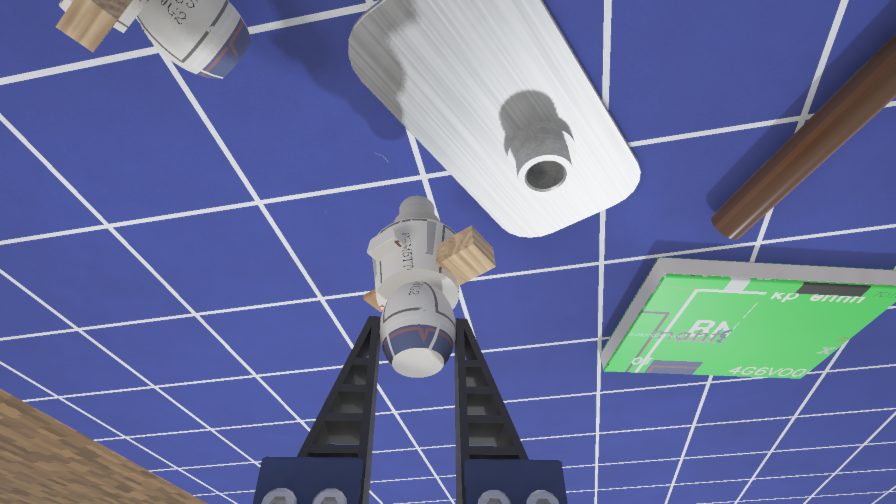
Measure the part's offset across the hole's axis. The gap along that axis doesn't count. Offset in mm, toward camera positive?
-7 mm
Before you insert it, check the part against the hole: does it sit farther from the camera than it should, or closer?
Farther
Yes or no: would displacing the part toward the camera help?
Yes
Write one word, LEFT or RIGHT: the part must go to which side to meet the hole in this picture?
RIGHT
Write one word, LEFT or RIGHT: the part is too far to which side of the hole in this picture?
LEFT
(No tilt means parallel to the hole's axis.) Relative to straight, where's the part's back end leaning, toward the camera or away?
It's leaning toward the camera.
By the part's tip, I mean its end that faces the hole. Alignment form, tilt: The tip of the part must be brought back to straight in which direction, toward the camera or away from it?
The tip must be brought back 5.1° toward the camera.
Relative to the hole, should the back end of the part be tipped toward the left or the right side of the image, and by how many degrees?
Toward the left side, 2.5 degrees
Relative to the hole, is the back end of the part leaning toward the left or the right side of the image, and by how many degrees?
Toward the right side, 2.5 degrees
